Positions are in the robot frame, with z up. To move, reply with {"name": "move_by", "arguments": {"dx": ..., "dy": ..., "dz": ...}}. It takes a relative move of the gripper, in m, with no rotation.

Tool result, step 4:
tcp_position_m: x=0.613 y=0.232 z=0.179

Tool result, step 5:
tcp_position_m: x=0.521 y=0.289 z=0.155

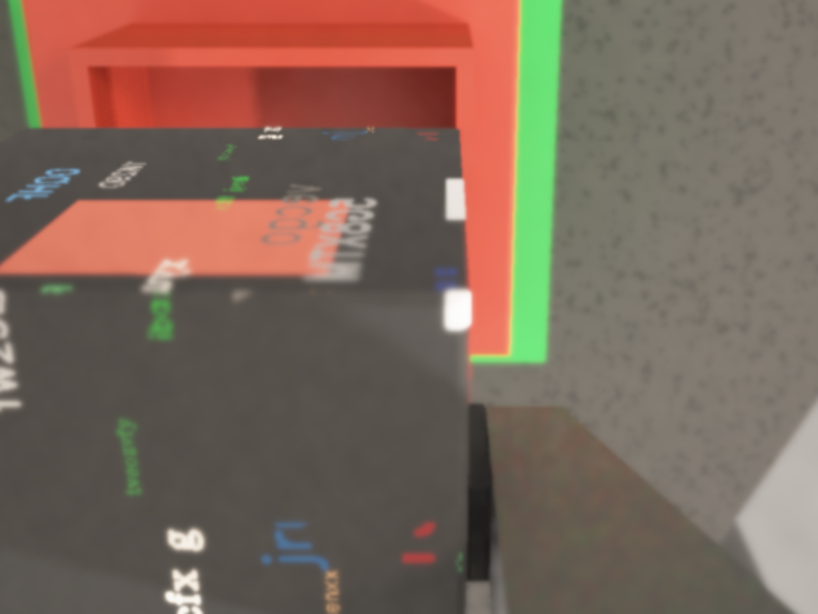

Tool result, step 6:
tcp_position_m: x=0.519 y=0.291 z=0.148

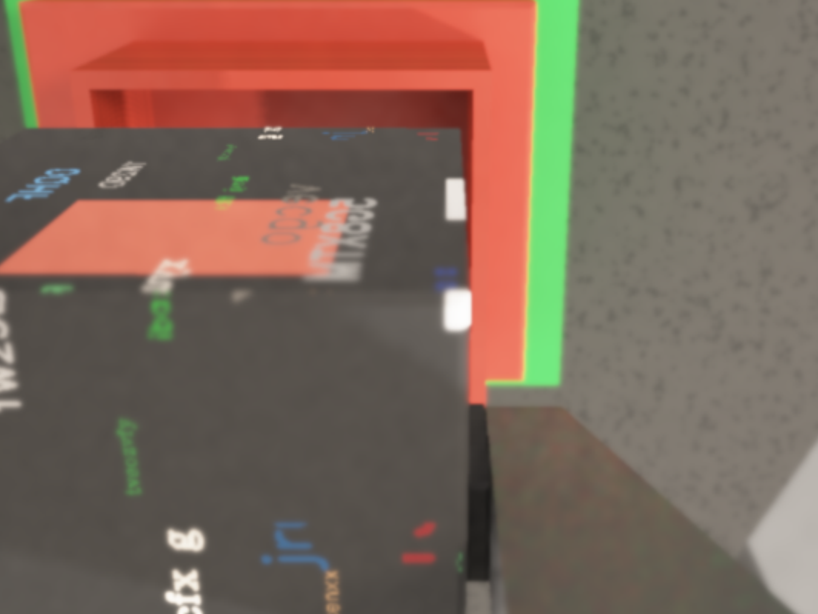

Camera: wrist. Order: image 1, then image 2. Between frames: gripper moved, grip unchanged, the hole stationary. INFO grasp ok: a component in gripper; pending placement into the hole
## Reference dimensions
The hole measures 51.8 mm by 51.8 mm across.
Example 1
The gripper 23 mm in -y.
{"name": "move_by", "arguments": {"dx": 0.000, "dy": -0.023, "dz": 0.000}}
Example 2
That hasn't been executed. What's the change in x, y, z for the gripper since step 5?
x=-0.002 y=0.002 z=-0.007
